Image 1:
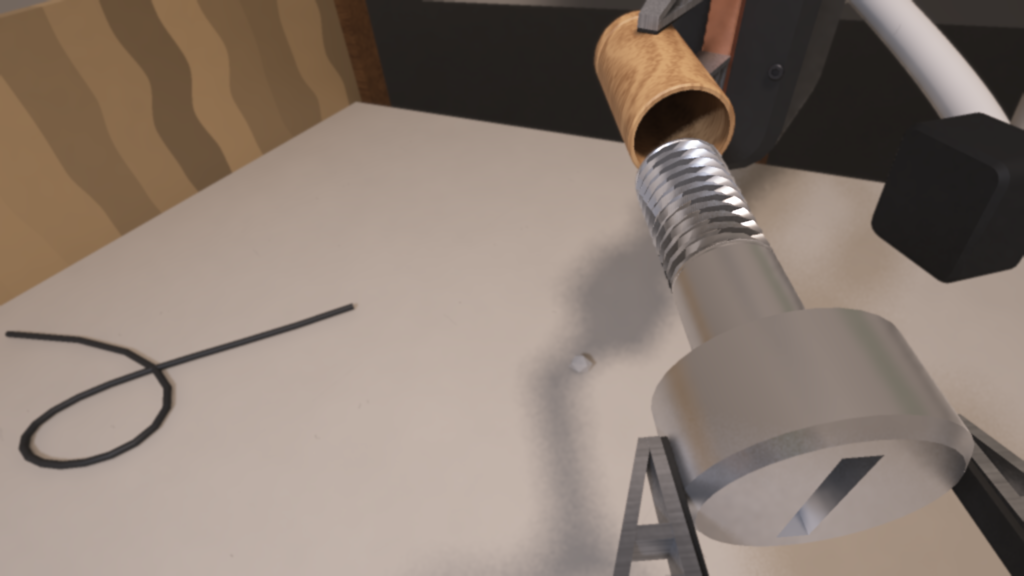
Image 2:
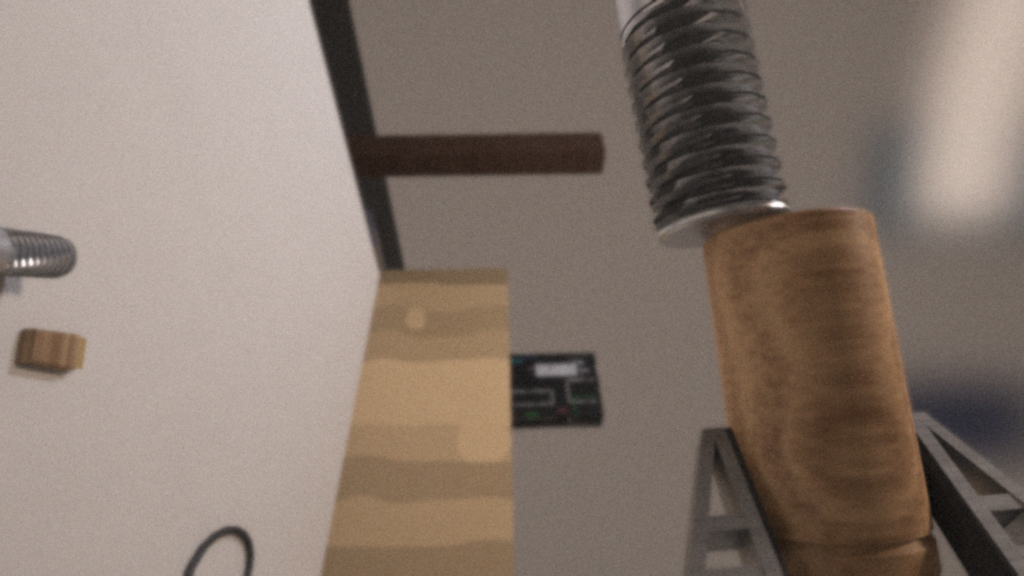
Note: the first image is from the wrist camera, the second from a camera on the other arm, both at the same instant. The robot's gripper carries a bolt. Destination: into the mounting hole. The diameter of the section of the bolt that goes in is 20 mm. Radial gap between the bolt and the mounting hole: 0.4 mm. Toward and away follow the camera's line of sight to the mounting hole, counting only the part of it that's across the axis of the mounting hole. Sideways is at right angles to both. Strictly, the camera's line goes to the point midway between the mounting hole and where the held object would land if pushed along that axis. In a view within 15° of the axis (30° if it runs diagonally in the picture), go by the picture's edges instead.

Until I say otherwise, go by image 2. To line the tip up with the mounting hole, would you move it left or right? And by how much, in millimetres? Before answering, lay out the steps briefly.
Tip at (722, 231), mounting hole at (782, 232)
Gap along the axis ≈ 0.8 mm
Pushed straight in, it lands at (723, 236)
Its miss has a component of 59.3 px left
Scale that way ≈ 7.27 px/mm
Offset = 59.3 / 7.27 = 8.2 mm
Answer: Right, 8.2 mm
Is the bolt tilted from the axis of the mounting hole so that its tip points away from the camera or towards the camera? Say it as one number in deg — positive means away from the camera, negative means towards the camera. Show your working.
Tip at (722, 231)
30 mm back along its center line: (685, 51)
If it were straight, that would be at (696, 50)
The difference has a component of 2.7 px towards the camera
At about 3.36 px/mm, that's 2.7 / 3.36 = 0.8 mm
Its rear end leans asin(0.8 / 30) = 2° that way, so its tip points away from the camera
Answer: 2
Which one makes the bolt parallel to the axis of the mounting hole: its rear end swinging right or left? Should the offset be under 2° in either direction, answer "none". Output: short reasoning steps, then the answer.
Tip at (722, 231)
30 mm back along its center line: (685, 51)
If it were straight, that would be at (696, 50)
The difference has a component of 10.4 px left
At about 6.76 px/mm, that's 10.4 / 6.76 = 1.5 mm
Its rear end leans asin(1.5 / 30) = 3° that way, so its tip points right
Answer: Right
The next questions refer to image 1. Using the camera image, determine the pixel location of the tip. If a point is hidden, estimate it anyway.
(676, 174)
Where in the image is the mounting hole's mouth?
(681, 136)
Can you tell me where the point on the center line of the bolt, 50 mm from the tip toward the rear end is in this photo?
(755, 350)
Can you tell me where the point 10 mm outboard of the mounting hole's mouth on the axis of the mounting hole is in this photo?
(694, 160)
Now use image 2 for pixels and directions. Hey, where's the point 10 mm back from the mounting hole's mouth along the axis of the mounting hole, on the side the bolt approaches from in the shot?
(772, 169)
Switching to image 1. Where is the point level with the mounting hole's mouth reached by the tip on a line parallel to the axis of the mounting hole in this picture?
(675, 172)
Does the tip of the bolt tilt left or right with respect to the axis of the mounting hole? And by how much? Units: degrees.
Right, 2°
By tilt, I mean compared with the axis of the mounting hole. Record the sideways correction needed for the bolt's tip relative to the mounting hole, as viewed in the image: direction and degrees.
Left, 2°
